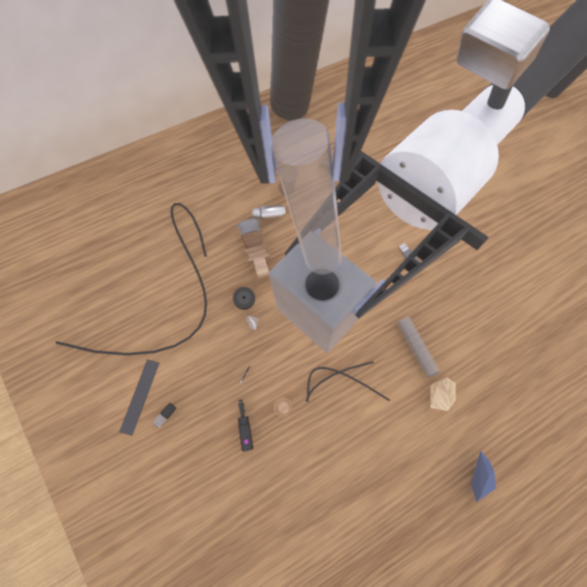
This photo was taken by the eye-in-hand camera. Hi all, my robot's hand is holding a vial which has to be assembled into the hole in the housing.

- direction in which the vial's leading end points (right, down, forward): [0.17, 0.37, 0.92]
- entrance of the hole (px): (322, 283)

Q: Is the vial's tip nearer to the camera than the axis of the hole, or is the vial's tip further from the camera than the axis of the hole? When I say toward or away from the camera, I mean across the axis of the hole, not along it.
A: further

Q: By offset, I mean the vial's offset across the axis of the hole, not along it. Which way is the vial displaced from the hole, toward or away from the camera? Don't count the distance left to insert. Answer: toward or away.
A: away
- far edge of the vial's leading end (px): (324, 243)
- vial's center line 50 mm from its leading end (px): (313, 209)
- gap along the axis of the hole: 24.6 mm

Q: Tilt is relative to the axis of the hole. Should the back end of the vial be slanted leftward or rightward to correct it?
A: It should be slanted rightward.

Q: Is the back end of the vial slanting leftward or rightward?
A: It slants leftward.

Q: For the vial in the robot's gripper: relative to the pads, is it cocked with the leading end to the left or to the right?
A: right
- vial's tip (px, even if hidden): (323, 258)
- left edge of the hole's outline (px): (304, 281)
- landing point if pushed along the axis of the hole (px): (322, 274)
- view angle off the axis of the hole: 22.3 deg
